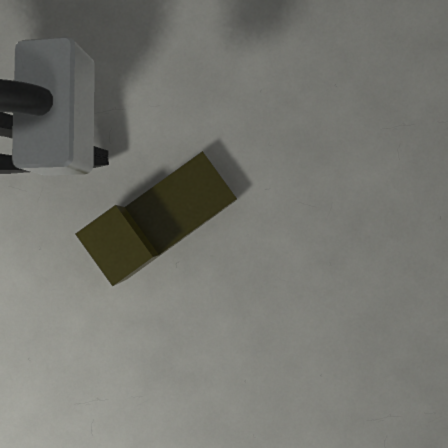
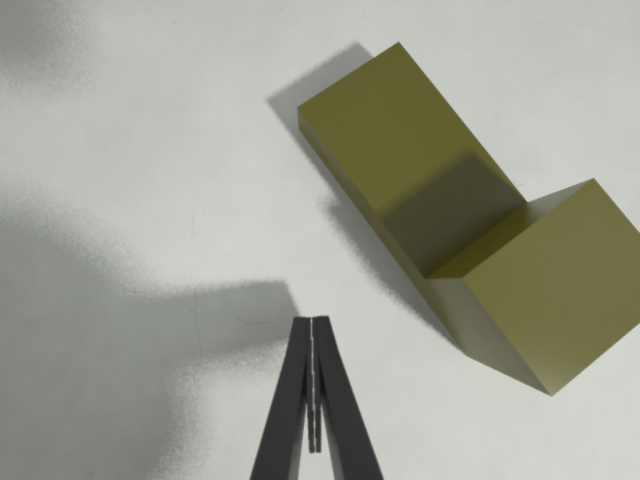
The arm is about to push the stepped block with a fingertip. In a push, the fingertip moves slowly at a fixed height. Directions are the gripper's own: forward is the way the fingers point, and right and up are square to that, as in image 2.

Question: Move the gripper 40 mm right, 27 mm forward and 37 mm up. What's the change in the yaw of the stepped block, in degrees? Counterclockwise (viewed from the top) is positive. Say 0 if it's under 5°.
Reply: -19
